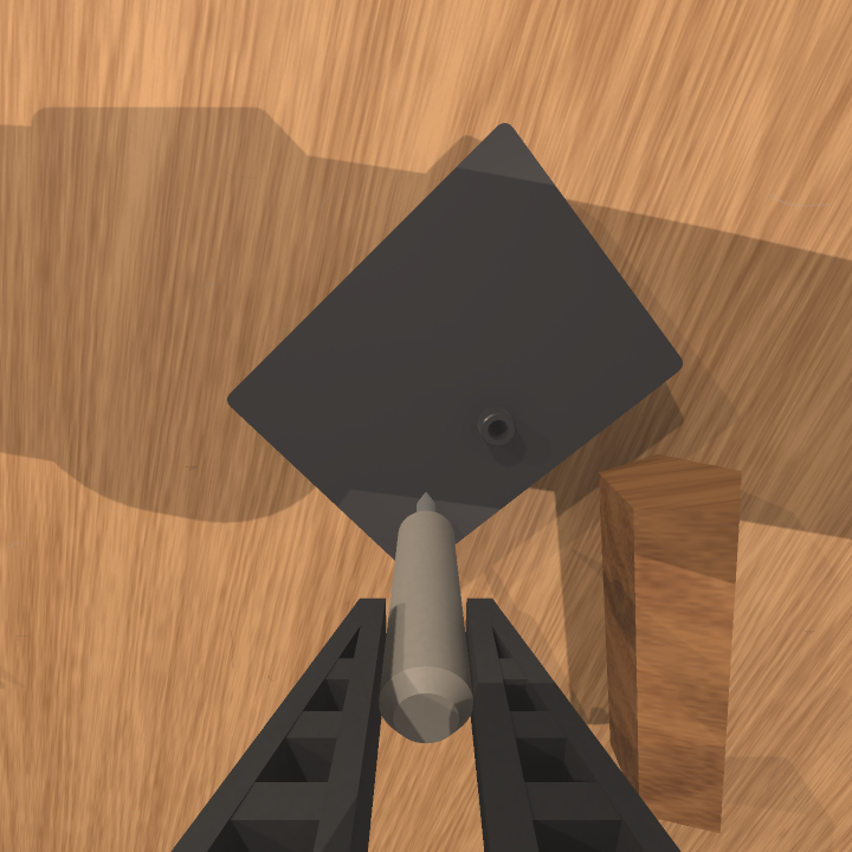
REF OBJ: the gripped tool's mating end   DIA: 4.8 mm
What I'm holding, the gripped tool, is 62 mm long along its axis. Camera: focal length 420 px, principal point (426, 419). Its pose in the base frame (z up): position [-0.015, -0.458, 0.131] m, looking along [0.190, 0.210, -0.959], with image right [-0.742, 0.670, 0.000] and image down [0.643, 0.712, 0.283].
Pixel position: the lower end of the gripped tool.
(426, 493)

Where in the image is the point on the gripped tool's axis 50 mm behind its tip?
(426, 641)

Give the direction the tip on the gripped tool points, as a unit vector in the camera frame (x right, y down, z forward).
[0.00, -0.28, 0.96]

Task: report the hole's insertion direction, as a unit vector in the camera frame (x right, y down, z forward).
[0.00, -0.28, 0.96]

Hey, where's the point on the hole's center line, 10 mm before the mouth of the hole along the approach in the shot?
(505, 442)

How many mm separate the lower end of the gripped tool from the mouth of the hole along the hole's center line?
5.3 mm

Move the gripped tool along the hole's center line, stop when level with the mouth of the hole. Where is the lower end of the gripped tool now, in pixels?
(426, 484)

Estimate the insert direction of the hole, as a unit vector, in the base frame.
[0.00, 0.00, -1.00]

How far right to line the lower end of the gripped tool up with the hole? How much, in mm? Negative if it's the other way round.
22.5

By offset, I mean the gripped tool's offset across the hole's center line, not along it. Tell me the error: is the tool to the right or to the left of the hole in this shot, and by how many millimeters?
To the left, 22.5 millimeters

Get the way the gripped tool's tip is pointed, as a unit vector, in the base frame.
[0.00, 0.00, -1.00]

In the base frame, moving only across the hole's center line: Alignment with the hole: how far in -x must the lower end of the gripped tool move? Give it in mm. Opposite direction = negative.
25.1

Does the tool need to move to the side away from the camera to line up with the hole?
No

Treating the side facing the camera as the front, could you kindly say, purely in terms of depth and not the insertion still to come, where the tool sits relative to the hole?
Behind it
